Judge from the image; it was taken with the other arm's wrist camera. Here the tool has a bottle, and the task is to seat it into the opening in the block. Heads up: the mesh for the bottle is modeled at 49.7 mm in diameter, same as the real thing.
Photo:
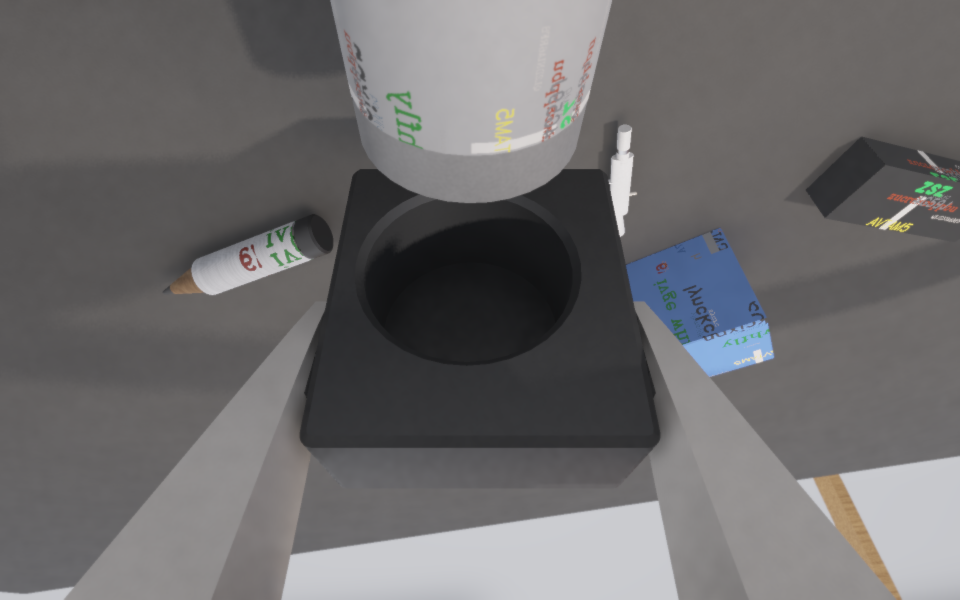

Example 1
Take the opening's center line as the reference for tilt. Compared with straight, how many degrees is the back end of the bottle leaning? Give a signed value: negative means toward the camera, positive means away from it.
-2°
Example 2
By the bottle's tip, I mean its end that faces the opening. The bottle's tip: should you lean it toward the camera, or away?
toward
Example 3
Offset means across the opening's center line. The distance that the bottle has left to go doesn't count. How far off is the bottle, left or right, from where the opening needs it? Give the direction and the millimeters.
1 mm right
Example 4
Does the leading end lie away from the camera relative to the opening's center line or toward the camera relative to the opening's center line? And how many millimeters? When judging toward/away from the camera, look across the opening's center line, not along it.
16 mm away
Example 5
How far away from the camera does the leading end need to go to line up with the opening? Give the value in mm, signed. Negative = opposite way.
-16
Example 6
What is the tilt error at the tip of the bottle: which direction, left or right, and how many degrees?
Left, 2°
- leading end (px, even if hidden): [469, 128]
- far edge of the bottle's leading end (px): [468, 68]
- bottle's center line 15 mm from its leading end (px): [470, 68]
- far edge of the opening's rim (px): [466, 190]
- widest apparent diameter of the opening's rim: 211 px
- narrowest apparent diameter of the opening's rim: 167 px
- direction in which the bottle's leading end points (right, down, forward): [-0.03, 0.53, 0.85]
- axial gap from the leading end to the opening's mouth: 31 mm
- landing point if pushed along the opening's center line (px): [471, 220]
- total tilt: 3 deg
